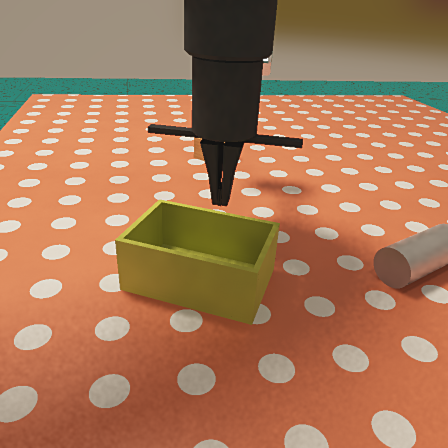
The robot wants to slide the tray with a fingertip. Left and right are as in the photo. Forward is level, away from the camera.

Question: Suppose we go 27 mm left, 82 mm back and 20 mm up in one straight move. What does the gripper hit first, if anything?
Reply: The tray
